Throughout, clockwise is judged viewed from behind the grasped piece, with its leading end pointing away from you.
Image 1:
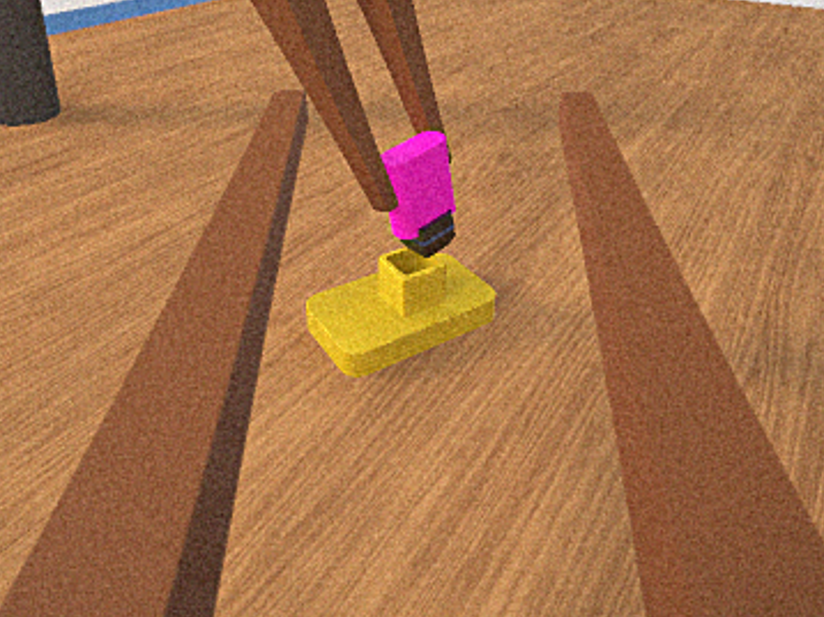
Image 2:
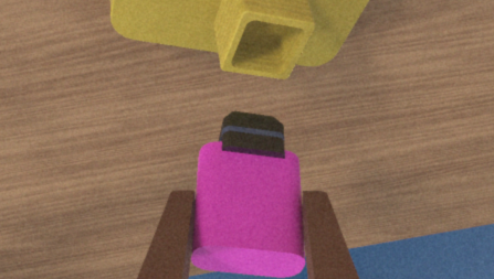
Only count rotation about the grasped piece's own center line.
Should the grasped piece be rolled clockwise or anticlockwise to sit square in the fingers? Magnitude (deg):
11° anticlockwise
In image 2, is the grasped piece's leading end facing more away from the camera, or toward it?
Away
